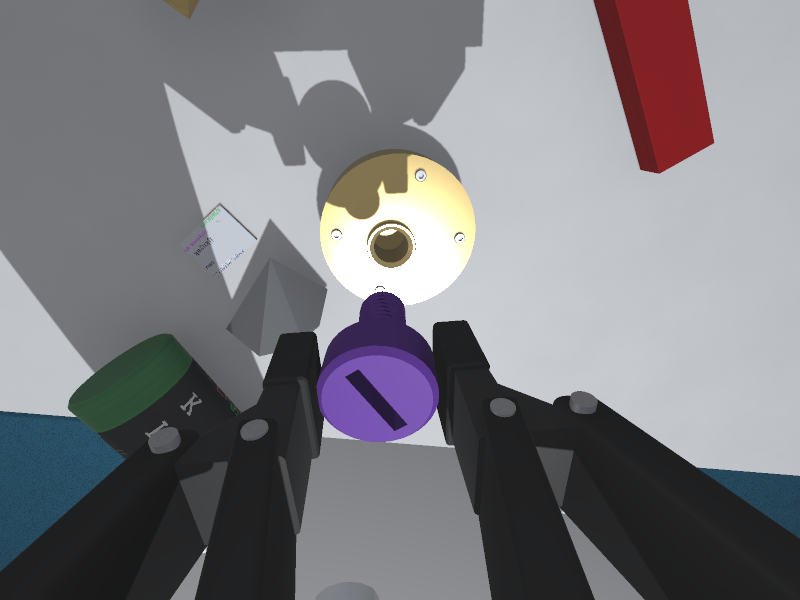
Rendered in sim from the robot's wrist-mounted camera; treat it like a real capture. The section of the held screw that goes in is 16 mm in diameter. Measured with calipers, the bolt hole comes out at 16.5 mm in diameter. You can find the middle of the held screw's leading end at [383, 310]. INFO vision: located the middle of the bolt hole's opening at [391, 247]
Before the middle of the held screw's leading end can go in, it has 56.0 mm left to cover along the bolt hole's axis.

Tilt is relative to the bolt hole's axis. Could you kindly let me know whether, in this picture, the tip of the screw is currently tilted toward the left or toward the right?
The tip is tilted toward the right.

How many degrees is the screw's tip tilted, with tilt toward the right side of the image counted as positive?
5°

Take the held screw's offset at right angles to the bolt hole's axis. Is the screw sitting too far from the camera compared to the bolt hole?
Yes

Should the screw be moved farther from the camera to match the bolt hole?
No

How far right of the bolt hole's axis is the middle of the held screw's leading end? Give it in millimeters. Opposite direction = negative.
-7.7

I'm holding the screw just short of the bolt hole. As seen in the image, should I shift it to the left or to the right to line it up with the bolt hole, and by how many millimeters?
To the right, 7.7 mm

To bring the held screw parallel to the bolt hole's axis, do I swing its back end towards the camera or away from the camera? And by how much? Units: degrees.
1 deg towards

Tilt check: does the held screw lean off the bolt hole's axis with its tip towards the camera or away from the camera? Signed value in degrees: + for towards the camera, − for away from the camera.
1

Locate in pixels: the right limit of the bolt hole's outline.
[408, 244]

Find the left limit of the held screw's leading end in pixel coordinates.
[362, 313]

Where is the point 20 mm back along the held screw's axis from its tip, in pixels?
[381, 342]

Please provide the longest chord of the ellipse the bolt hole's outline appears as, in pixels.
35

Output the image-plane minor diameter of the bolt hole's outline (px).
33

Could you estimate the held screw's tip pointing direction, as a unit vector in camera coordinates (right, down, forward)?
[-0.01, -0.45, 0.89]

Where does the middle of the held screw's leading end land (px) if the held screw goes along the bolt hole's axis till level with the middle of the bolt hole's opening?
[376, 257]

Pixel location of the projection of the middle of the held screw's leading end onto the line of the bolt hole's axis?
[403, 297]

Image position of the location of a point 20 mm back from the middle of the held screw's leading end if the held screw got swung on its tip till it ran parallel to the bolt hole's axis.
[386, 340]
